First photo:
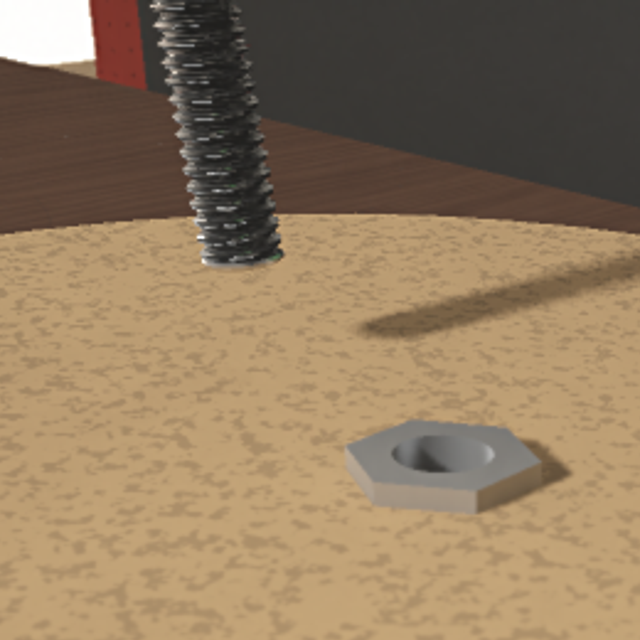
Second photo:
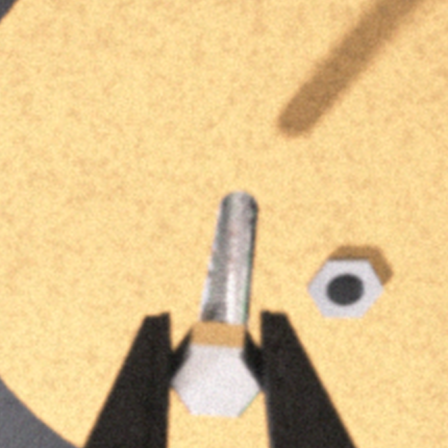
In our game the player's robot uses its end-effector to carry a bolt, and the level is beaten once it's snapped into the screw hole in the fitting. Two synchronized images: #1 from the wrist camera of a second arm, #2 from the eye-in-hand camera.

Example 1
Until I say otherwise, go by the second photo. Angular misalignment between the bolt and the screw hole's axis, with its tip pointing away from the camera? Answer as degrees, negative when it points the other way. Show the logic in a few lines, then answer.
Tip at [239, 207]
50 mm back along its center line: [216, 375]
If it were straight, that would be at [252, 377]
The difference has a component of 6.5 px toward the camera
At about 5.54 px/mm, that's 6.5 / 5.54 = 1.2 mm
Its tail end leans asin(1.2 / 50) = 1° that way, so its tip points away from the camera
So: 1

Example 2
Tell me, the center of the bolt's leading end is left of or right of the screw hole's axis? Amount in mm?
left, 18.3 mm

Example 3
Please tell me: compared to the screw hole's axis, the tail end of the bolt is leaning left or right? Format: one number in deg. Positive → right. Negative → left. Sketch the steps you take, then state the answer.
Tip at [239, 207]
50 mm back along its center line: [216, 375]
If it were straight, that would be at [252, 377]
The difference has a component of 34.9 px left
At about 6.99 px/mm, that's 34.9 / 6.99 = 5.0 mm
Its tail end leans asin(5.0 / 50) = 6° that way, so its tip points right
So: -6

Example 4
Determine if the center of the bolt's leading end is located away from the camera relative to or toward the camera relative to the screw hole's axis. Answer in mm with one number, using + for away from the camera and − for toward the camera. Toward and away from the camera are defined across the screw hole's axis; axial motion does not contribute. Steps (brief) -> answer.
The second photo: tip at [239, 207], screw hole at [345, 289]
The first photo: tip at [244, 262], screw hole at [442, 453]
Let g be the gap along the axis, d the offset away from the second photo's camera, and s the offset to the right in the second photo
s ≈ -18.3 mm
In the second photo it looks -20.1 mm out along the axis: 0.58 g + 0.81 d + 0.07 s = -20.1
In the first photo it looks 17.8 mm out along the axis: 0.93 g - 0.37 d = 17.8
Solving: g = 7.7 mm, d = -28.7 mm
So: -28.7

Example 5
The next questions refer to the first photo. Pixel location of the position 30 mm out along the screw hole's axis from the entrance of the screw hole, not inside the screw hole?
[435, 71]

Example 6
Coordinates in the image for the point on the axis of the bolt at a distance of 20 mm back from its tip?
[202, 33]

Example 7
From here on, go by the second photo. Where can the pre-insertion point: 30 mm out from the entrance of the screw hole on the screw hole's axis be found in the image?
[369, 382]

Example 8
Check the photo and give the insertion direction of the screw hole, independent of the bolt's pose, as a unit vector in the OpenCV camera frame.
[-0.02, -0.45, 0.89]

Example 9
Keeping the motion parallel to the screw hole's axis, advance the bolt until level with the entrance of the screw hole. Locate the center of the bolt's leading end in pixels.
[237, 188]

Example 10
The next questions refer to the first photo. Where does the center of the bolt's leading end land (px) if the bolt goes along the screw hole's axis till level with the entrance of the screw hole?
[250, 341]

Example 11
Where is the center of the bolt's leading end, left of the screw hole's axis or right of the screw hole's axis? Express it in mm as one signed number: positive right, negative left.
-16.5

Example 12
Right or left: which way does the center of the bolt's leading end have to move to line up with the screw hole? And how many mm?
right, 16.5 mm
